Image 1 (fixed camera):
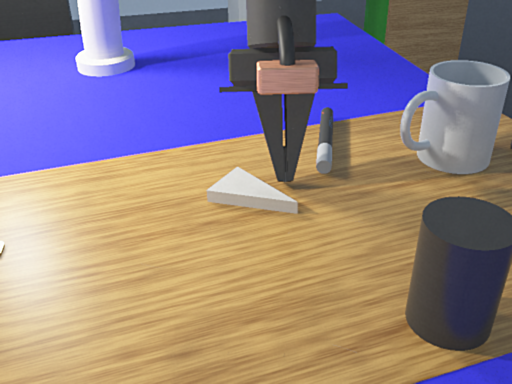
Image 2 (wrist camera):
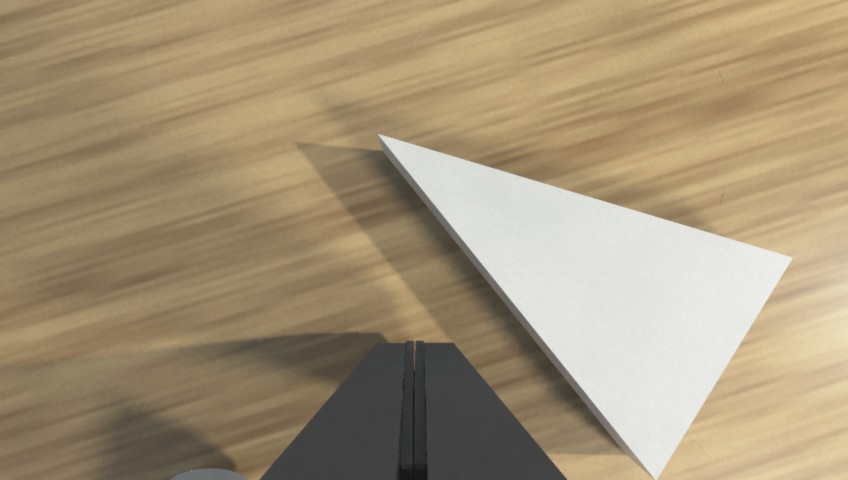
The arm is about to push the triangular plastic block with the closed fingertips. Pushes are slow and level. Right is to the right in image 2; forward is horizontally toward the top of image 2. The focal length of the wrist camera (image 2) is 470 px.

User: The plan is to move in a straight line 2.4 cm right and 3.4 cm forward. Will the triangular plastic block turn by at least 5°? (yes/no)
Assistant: yes

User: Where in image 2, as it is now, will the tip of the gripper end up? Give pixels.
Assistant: (523, 221)

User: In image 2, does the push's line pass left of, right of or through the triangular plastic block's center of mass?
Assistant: Left of it

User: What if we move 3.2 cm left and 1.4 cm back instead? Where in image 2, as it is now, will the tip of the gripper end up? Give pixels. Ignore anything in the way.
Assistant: (266, 442)

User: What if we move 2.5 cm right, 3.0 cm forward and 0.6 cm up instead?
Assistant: (532, 237)
